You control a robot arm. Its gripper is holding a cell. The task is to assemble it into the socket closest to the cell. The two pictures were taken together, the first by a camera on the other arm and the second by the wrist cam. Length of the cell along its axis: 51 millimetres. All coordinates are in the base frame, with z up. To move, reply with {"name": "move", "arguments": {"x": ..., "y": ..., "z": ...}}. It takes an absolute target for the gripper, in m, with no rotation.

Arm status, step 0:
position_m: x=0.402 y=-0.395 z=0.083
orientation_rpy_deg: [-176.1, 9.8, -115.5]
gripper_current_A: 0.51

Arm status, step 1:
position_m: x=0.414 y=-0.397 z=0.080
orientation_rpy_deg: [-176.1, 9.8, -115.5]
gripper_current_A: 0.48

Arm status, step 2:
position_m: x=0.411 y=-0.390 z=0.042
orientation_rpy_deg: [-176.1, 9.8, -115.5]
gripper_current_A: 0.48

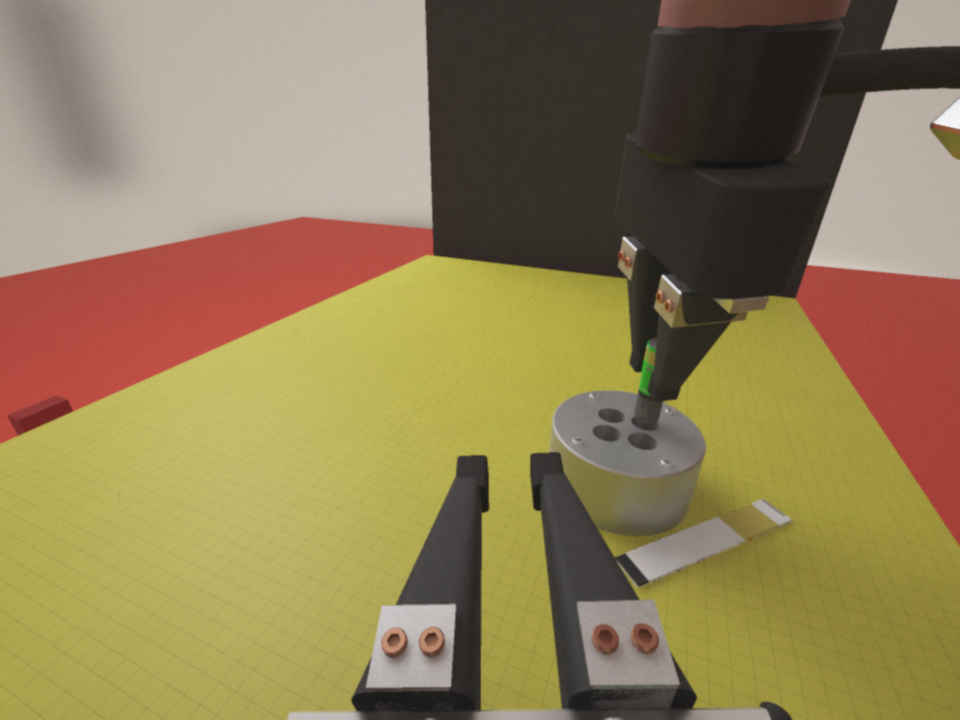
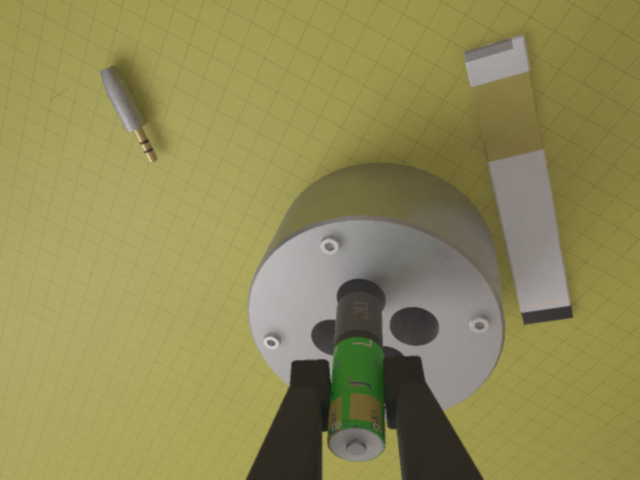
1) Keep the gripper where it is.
{"name": "move", "arguments": {"x": 0.411, "y": -0.390, "z": 0.042}}
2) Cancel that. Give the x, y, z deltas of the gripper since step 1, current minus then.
x=-0.003 y=0.007 z=-0.038
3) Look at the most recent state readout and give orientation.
[-176.1, 9.8, -115.5]
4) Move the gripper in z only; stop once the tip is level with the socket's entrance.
{"name": "move", "arguments": {"x": 0.411, "y": -0.390, "z": 0.037}}
